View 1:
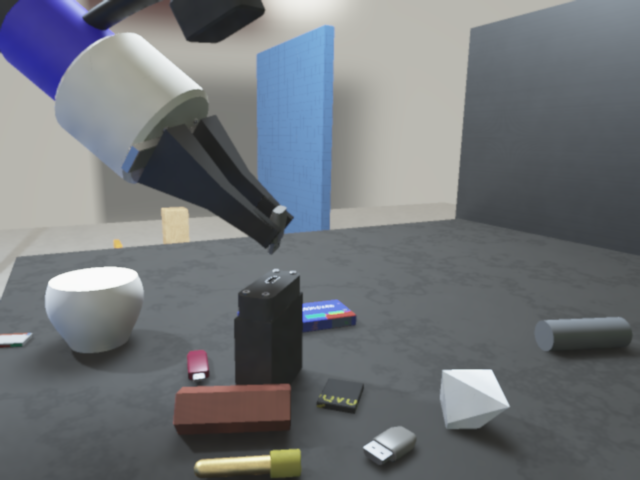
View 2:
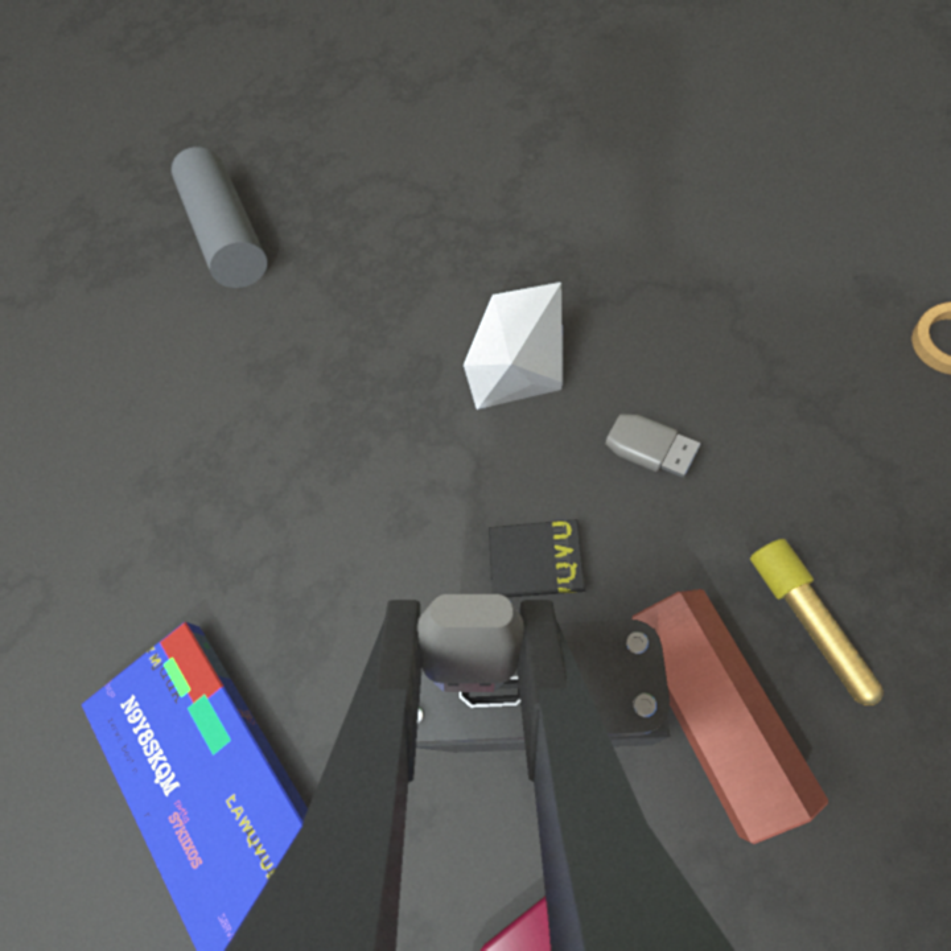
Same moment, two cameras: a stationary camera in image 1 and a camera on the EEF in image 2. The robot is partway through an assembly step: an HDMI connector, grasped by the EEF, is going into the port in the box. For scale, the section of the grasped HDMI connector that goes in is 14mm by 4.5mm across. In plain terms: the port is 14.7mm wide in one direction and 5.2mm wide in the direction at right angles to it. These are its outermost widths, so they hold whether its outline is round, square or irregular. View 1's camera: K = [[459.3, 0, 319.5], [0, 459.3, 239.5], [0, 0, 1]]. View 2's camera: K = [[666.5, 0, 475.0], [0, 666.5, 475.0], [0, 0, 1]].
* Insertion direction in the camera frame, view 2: [0.17, 0.40, 0.90]
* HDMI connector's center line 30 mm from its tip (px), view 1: [279, 210]
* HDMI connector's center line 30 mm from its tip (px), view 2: [471, 613]
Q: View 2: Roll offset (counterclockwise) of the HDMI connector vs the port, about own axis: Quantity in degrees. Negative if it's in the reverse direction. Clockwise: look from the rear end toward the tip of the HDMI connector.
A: 0.0
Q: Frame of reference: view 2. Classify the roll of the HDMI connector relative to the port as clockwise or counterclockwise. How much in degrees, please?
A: 0.0 deg
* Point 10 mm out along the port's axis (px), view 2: [486, 687]
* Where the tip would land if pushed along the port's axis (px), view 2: [485, 692]
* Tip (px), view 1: [272, 249]
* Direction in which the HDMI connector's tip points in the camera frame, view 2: [-0.02, 0.61, 0.79]
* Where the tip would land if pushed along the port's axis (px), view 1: [273, 279]
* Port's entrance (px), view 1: [272, 279]
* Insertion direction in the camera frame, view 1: [-0.02, 0.98, 0.21]
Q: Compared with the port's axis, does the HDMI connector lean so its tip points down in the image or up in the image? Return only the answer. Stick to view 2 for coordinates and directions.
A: Down
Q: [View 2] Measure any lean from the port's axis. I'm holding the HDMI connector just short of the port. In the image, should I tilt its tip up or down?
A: Up
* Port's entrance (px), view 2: [493, 692]
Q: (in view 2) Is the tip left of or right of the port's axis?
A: Left
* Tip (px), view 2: [468, 681]
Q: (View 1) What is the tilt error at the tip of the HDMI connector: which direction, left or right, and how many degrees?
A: Left, 8.7°
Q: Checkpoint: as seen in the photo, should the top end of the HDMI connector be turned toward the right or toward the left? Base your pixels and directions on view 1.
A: left
